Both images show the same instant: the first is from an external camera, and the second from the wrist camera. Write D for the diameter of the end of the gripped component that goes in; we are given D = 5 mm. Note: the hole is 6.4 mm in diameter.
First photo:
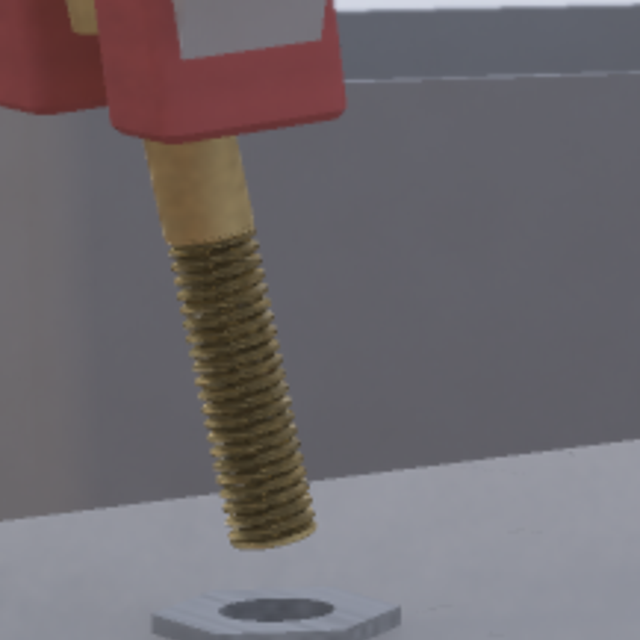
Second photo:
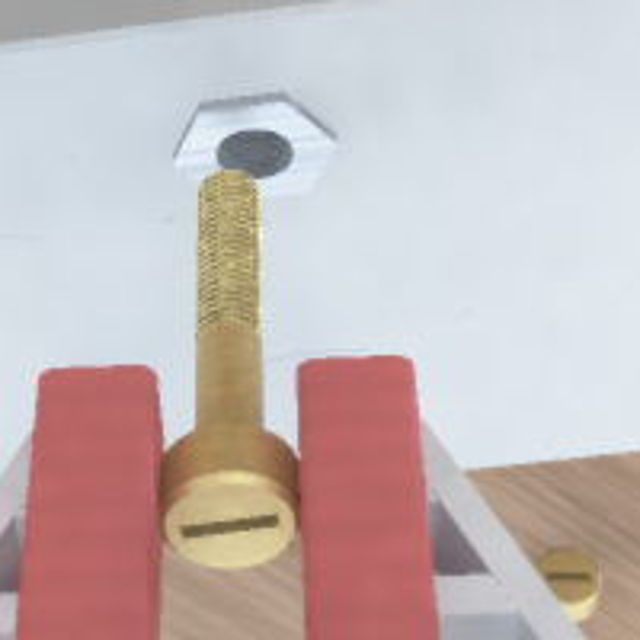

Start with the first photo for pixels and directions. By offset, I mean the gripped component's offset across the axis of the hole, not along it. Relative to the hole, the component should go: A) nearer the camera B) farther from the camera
B
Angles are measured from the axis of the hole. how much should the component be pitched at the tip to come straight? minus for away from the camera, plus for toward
+4.1°
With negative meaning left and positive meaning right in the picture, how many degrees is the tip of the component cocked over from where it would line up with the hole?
9.9°
